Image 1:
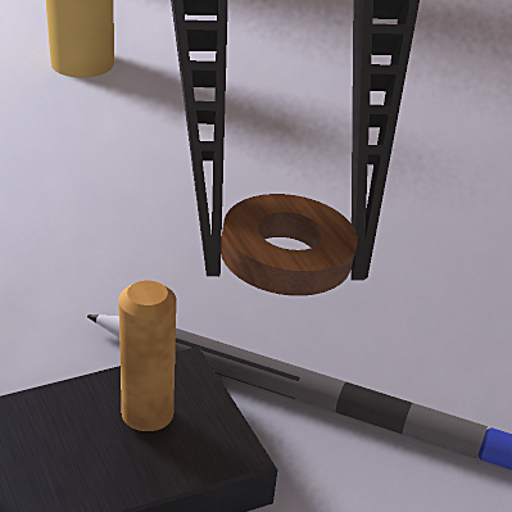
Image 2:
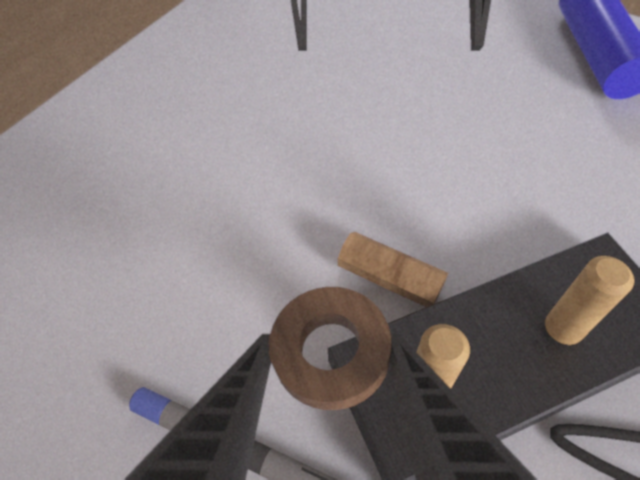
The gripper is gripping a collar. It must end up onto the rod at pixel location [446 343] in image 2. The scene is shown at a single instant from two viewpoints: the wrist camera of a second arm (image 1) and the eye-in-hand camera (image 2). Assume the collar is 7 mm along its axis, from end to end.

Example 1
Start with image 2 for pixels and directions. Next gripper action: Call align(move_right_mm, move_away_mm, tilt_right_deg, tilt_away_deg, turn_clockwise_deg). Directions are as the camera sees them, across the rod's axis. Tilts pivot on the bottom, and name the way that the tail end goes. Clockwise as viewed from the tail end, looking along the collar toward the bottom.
align(28.5, 13.2, 4, 1, 0)
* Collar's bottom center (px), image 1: (285, 255)
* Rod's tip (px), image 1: (147, 292)
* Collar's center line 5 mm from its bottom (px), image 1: (289, 237)
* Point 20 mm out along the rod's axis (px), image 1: (147, 218)
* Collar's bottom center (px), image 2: (331, 351)
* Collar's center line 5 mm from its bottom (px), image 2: (329, 343)
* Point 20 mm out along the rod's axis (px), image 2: (460, 311)
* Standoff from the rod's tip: 7.8 mm
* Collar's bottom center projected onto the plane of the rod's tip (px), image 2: (331, 362)
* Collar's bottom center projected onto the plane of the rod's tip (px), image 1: (282, 283)
